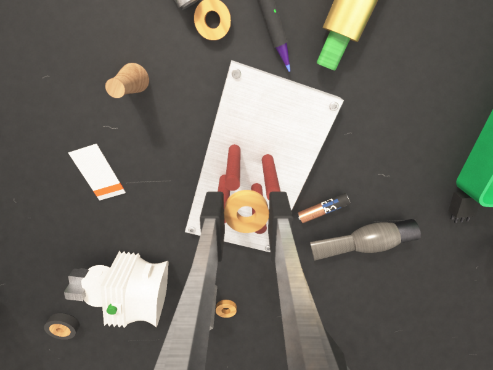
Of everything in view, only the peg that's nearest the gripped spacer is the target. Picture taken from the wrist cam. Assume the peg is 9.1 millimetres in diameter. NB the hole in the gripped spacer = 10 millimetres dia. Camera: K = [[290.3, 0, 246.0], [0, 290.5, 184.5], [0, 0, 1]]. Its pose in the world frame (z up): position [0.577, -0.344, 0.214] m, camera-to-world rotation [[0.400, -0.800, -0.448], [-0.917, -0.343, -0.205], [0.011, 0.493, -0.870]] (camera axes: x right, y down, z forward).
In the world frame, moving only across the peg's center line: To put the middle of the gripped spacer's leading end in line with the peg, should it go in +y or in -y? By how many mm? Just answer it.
8 mm +y
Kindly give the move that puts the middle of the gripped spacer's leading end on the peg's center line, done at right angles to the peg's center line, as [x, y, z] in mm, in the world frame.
[-2.1, 7.9, 0.0]
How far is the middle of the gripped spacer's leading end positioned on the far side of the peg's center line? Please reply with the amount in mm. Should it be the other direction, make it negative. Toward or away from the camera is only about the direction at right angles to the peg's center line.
1
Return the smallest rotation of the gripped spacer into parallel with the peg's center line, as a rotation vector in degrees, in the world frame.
[2, -2, 0]
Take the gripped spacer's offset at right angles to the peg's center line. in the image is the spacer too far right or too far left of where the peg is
too far right
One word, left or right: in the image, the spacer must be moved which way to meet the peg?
left
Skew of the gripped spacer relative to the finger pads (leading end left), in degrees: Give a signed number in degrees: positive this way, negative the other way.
0
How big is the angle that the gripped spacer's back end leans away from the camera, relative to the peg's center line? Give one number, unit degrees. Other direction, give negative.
-3
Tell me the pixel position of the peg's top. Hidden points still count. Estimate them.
x=232, y=184
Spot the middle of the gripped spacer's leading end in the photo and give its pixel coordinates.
x=246, y=208
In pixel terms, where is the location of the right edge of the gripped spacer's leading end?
x=268, y=209
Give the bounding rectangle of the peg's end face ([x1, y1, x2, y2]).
[224, 177, 240, 190]
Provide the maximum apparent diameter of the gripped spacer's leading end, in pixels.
43
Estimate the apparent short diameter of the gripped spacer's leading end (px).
37
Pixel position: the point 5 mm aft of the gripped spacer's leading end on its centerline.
x=246, y=214
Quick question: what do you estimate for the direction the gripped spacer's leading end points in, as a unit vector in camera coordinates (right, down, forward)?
[0.00, -0.45, 0.89]
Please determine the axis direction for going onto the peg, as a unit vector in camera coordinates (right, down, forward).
[-0.01, -0.49, 0.87]
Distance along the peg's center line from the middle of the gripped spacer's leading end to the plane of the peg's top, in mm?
24 mm
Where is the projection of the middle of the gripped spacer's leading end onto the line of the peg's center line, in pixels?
x=230, y=207
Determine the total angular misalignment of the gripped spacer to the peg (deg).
3
